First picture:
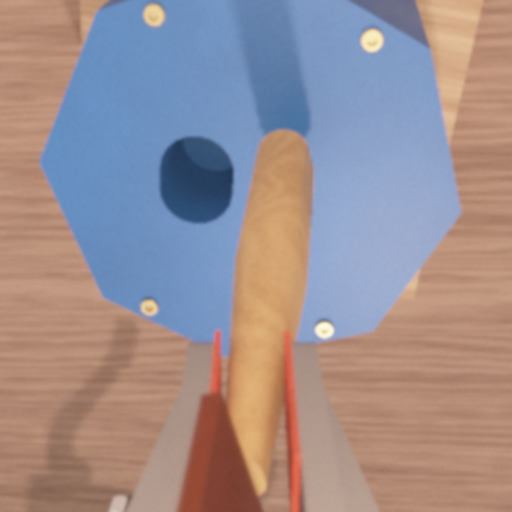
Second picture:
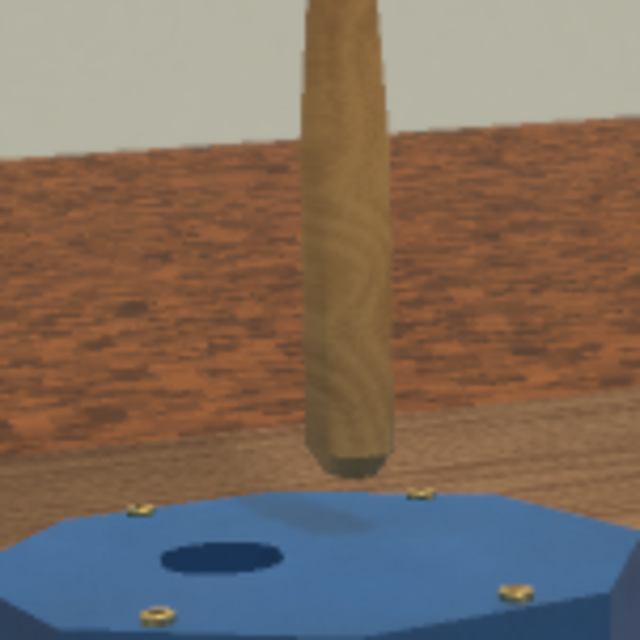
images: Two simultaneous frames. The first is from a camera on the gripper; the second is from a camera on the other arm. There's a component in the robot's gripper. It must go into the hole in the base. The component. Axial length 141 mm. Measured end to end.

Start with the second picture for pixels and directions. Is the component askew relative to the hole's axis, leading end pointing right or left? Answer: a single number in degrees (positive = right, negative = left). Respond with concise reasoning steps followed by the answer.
Leading end at [350, 472]
50 mm back along its center line: [344, 148]
If it were straight, that would be at [338, 148]
The difference has a component of 5.1 px right
At about 6.59 px/mm, that's 5.1 / 6.59 = 0.8 mm
Its back end leans asin(0.8 / 50) = 1° that way, so its leading end points left
Answer: -1
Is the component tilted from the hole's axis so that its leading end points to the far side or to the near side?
far side
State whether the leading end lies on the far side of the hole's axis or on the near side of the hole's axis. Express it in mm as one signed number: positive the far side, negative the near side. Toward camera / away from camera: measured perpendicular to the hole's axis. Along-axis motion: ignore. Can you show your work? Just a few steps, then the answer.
The second picture: leading end at [350, 472], hole at [221, 557]
The first picture: leading end at [286, 157], hole at [196, 181]
Let g be the gap along the axis, d the offset away from the second picture's camera, and s the offset to the right in the second picture
s ≈ 20.2 mm
In the second picture it looks 12.3 mm out along the axis: 0.98 g + 0.21 d - 0.01 s = 12.3
In the first picture it looks -12.6 mm out along the axis: 0.41 g - 0.89 d - 0.18 s = -12.6
Solving: g = 9.6 mm, d = 14.5 mm
Answer: 14.5
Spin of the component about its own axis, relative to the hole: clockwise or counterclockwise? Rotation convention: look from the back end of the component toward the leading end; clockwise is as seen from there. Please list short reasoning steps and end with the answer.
Across its leading end, its midline runs from [329, 474] to [370, 469]
Matched to the hole, that would run from [327, 473] to [372, 471]
So it's rolled about 19° counterclockwise
Answer: counterclockwise
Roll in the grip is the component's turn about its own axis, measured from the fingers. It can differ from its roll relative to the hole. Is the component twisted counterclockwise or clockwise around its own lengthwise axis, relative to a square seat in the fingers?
counterclockwise
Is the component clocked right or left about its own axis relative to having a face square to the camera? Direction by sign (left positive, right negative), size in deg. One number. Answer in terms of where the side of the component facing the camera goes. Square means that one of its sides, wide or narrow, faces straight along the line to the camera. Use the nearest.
-26
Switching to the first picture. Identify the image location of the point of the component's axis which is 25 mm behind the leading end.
[280, 208]
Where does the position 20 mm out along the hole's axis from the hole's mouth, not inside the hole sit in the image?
[182, 216]
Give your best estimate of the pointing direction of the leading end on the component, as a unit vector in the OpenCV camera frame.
[0.09, -0.61, 0.79]
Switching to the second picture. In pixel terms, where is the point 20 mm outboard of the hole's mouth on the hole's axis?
[215, 425]
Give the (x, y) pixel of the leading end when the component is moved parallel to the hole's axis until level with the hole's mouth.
[352, 532]
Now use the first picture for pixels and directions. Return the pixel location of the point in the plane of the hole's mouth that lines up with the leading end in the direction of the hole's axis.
[289, 142]
